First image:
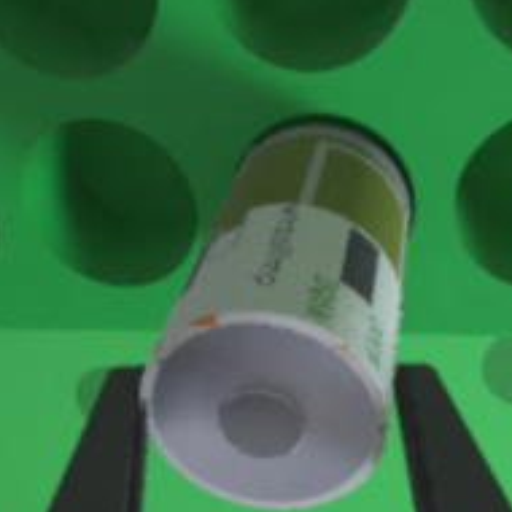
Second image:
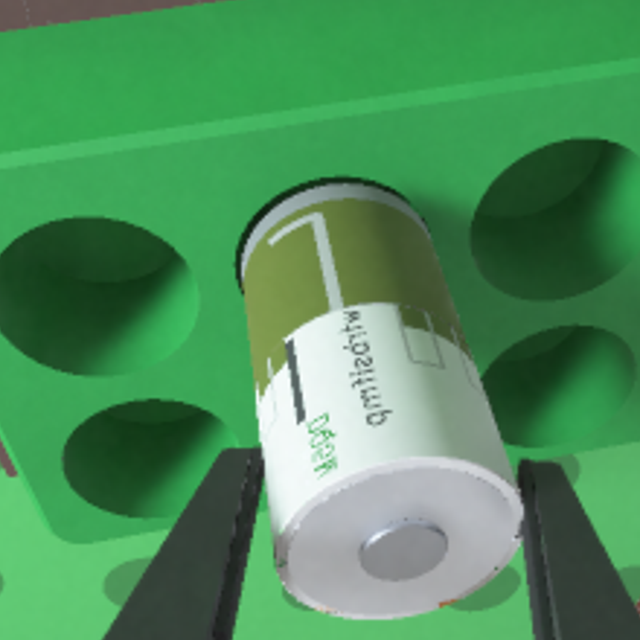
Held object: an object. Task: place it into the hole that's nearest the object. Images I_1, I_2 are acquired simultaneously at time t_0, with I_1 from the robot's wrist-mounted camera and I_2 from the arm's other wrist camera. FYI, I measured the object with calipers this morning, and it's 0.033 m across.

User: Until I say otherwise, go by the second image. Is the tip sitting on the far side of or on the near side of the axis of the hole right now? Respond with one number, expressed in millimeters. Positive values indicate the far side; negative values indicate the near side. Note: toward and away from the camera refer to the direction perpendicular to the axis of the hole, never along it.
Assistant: -1
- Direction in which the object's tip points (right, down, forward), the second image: [-0.18, -0.67, 0.72]
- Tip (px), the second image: (338, 265)
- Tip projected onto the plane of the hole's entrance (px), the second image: (336, 259)
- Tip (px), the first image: (319, 214)
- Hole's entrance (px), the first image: (322, 206)
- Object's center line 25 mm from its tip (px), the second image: (360, 362)
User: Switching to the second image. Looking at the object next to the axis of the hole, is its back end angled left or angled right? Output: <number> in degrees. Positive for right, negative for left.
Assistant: 0
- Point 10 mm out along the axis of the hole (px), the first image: (315, 231)
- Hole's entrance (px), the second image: (335, 262)
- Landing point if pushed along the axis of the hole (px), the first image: (320, 209)
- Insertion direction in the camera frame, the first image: [0.13, -0.63, 0.76]
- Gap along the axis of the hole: 2 mm
